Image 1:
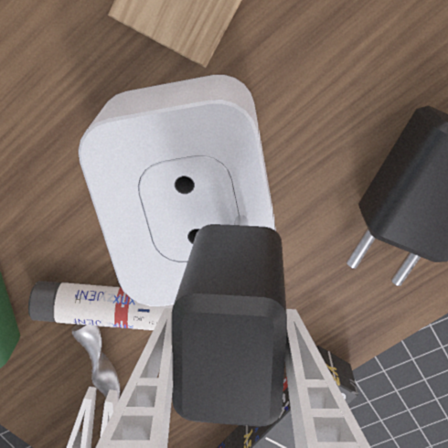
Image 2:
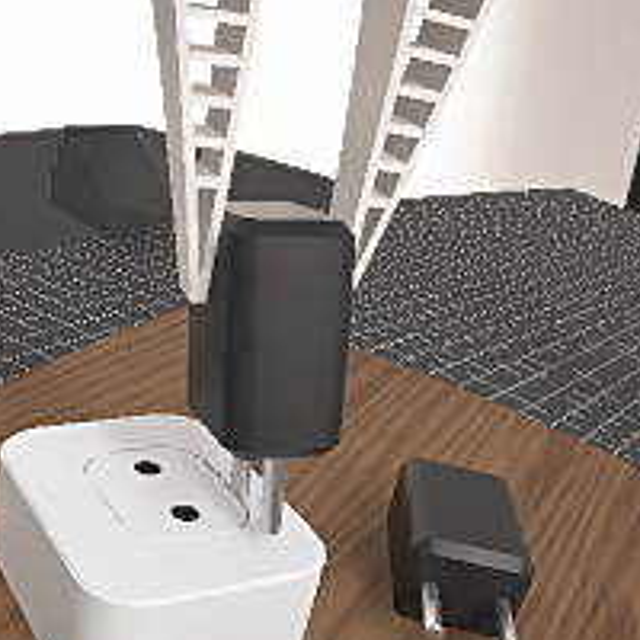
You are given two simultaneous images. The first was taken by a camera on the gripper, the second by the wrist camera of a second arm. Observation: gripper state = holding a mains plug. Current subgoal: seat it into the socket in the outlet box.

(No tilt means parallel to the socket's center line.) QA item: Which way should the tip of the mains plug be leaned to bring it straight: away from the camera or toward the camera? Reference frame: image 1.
The tip should be leaned 8° toward the camera.
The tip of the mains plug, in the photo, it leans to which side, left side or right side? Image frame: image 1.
right
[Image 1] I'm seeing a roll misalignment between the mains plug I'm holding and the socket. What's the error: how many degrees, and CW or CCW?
12° CW
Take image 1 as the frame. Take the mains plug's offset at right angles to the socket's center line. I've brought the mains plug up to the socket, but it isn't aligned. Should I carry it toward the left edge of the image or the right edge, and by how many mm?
The left edge, 16.7 mm
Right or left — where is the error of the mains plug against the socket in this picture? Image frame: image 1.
Right
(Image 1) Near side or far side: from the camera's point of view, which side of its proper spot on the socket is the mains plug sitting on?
Far side
